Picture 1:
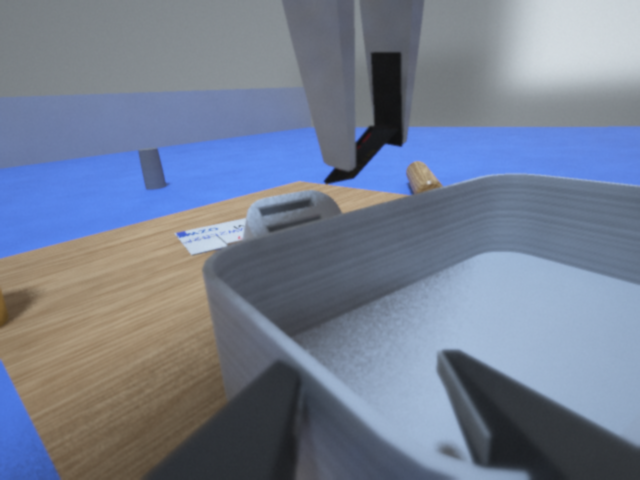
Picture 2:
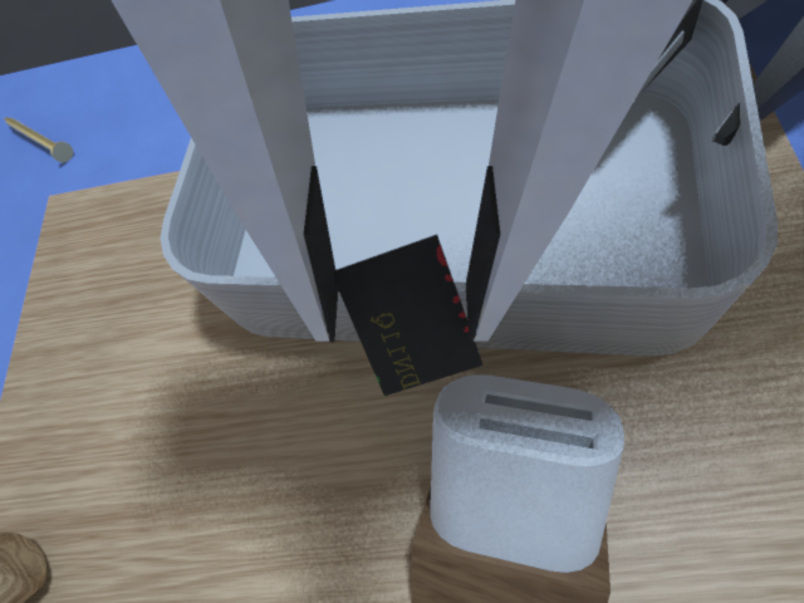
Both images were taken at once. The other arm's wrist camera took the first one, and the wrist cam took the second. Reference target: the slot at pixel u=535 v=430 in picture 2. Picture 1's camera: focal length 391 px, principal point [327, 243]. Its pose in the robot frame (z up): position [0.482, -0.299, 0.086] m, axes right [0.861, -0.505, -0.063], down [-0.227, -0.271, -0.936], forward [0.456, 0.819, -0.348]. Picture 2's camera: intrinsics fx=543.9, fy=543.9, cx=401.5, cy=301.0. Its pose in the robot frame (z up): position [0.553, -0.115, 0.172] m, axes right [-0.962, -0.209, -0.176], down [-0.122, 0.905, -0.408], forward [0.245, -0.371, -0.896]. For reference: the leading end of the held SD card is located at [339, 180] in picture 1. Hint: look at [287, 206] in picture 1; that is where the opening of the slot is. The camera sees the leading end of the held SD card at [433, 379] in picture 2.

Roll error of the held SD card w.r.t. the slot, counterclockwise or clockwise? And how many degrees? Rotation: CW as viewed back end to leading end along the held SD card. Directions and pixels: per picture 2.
16° counterclockwise

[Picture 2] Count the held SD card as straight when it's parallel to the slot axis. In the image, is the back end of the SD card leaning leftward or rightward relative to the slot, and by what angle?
Leftward, 21°

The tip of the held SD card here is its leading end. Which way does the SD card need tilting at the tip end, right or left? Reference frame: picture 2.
Left

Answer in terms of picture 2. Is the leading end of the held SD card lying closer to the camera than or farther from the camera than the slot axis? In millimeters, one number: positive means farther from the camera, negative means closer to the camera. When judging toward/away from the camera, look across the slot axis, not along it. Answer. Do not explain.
1

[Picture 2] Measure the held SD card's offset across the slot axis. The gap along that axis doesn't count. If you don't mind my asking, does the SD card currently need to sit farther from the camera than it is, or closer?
closer

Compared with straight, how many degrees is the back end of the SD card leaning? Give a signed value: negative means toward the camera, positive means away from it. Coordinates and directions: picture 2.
+2°

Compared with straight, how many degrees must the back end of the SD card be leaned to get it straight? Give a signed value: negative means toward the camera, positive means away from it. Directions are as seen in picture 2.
-2°
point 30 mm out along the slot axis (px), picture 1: [303, 158]
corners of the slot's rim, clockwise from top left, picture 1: [259, 208], [311, 198], [314, 204], [262, 215]
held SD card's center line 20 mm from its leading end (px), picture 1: [366, 148]
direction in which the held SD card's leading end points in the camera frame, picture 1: [-0.57, 0.58, 0.58]
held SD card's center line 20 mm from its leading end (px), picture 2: [403, 303]
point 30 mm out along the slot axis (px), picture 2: [551, 316]
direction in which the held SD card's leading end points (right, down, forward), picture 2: [0.35, 0.88, 0.32]
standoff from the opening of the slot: 11 mm
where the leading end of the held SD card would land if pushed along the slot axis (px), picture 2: [431, 416]
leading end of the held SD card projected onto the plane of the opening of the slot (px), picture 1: [332, 195]

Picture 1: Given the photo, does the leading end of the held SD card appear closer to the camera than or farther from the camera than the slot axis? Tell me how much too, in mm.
17 mm farther

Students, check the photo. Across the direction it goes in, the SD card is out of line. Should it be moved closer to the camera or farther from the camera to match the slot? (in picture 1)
Closer
